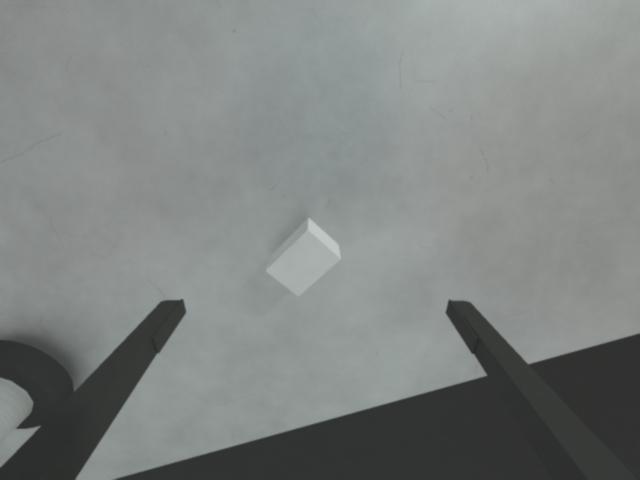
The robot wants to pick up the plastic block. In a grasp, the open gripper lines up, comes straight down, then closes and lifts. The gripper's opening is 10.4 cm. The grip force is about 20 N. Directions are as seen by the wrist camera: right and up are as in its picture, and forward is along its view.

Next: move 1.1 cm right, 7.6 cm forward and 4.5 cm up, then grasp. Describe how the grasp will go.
The fingers miss it, and close on air.

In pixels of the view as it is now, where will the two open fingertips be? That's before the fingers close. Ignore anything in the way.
(256, 211) and (412, 212)
